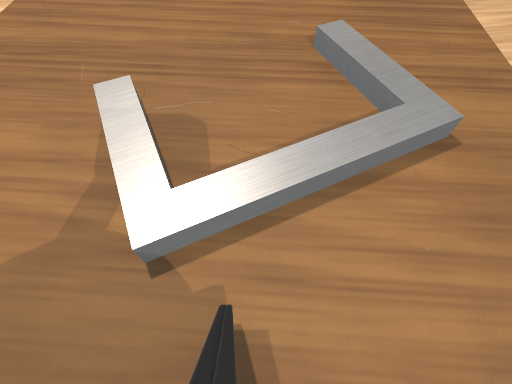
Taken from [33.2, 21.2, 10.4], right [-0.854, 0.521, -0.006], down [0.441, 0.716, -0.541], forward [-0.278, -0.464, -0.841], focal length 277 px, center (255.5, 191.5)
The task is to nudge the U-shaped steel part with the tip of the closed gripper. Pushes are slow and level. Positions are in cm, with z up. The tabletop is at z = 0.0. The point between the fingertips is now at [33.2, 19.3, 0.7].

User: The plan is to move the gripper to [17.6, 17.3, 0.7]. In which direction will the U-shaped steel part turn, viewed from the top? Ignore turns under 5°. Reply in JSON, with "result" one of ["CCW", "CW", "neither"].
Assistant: {"result": "neither"}

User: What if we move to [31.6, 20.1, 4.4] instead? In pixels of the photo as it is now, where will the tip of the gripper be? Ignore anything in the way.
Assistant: [294, 274]

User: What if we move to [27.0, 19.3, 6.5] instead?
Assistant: [461, 99]
